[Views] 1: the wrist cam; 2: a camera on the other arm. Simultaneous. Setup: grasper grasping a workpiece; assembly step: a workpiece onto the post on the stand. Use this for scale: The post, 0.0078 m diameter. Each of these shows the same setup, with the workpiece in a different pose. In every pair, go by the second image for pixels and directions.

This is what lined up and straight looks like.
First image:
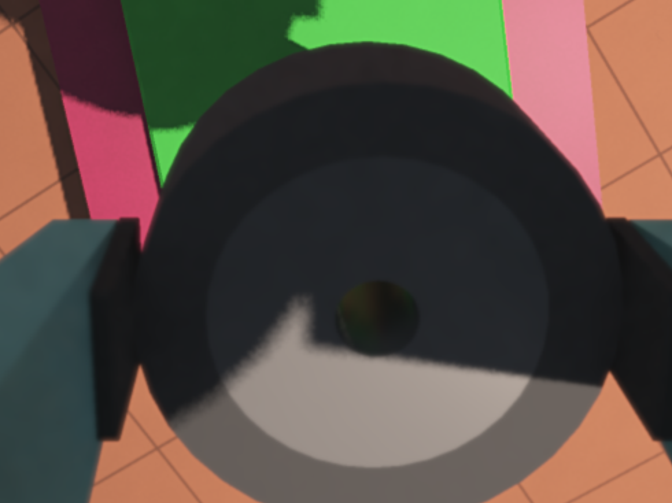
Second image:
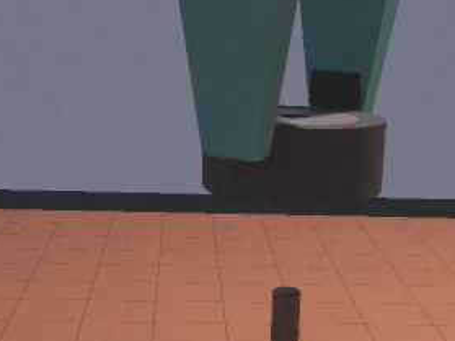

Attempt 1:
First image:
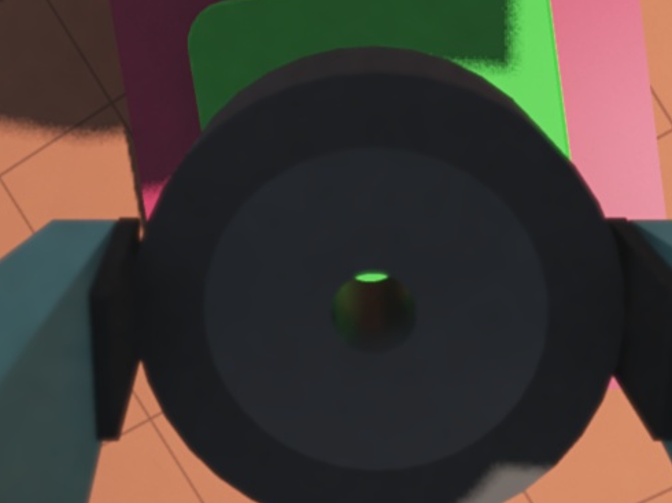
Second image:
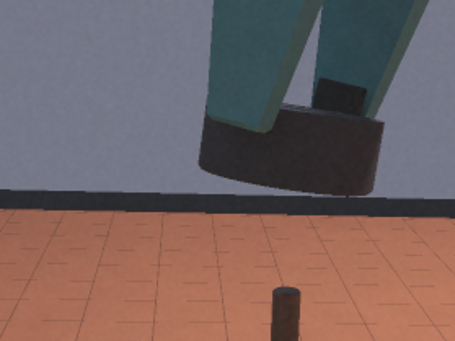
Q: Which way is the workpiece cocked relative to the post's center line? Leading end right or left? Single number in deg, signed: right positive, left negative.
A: -6.2
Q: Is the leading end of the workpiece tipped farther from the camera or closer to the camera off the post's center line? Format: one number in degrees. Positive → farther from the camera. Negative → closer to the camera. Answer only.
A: -4.2
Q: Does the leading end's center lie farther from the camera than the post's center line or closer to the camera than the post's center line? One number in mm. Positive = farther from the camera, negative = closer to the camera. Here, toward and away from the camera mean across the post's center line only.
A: 5.3
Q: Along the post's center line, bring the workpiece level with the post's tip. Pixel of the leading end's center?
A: [280, 284]

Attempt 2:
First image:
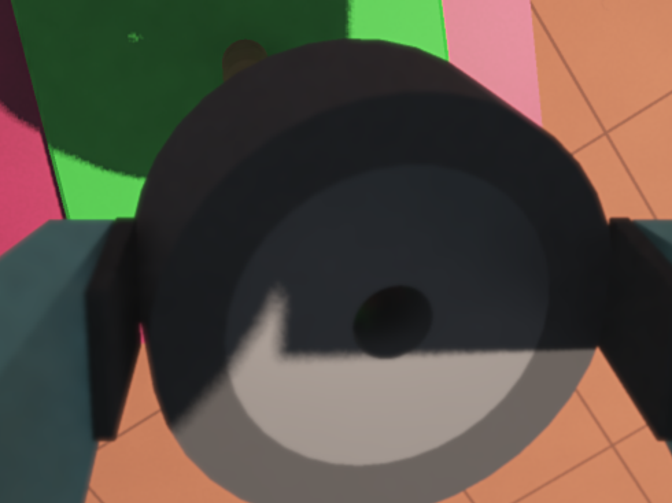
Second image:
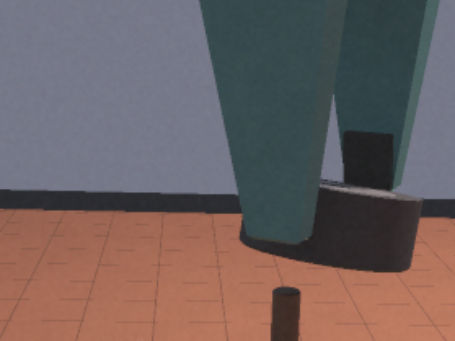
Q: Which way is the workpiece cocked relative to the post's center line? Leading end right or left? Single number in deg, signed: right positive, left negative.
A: -6.6
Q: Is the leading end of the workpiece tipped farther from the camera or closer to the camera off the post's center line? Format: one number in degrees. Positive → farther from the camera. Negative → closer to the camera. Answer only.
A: -7.3
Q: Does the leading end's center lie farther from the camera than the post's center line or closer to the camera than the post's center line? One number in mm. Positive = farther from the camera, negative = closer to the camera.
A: 4.6
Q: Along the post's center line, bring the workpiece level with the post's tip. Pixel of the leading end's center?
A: [322, 286]

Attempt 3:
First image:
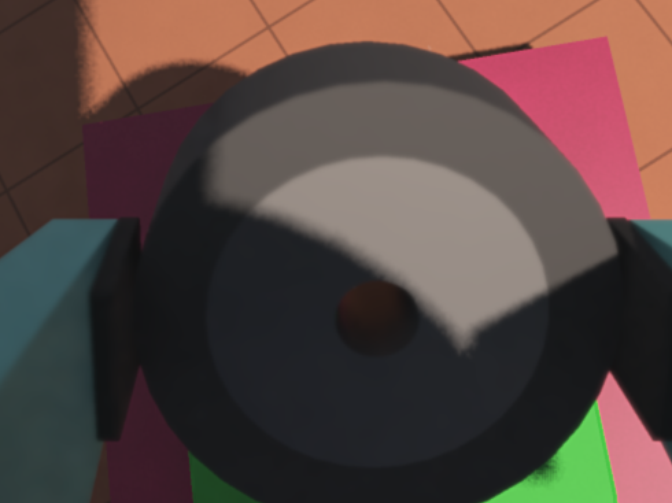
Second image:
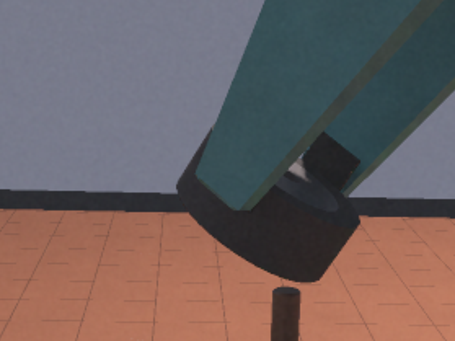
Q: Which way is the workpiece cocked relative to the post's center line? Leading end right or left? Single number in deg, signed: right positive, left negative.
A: -30.5
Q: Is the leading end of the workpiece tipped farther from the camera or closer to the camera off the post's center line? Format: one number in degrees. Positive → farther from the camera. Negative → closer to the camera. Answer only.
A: 6.6
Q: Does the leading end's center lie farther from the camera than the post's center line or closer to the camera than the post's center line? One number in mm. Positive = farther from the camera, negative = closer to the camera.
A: 6.7
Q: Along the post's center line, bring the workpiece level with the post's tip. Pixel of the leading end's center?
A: [247, 281]

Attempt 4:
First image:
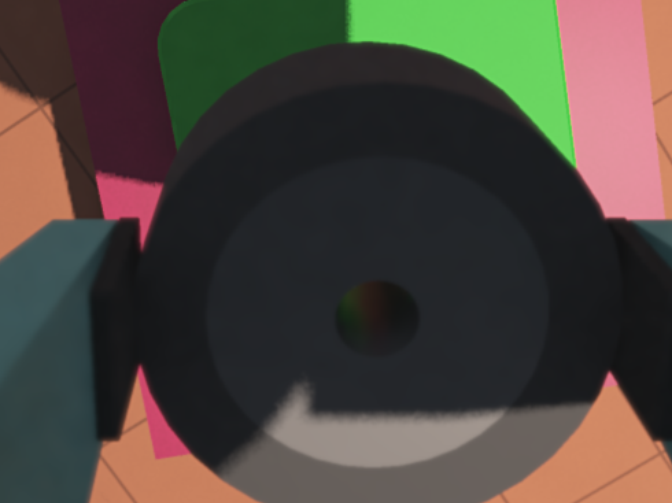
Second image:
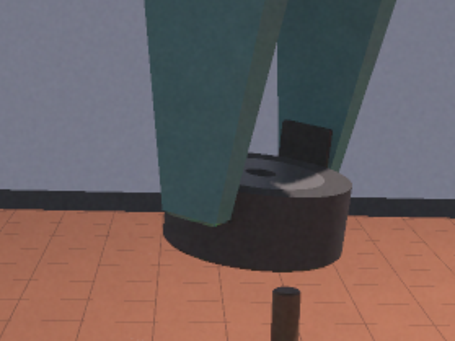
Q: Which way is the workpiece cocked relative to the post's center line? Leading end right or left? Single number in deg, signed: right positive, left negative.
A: -4.8
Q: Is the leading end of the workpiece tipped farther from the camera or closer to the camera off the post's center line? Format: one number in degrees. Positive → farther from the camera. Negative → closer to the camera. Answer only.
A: 2.7
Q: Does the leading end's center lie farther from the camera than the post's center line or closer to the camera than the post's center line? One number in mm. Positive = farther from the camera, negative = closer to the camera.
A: -5.3
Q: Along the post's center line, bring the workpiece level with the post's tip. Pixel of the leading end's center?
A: [250, 294]
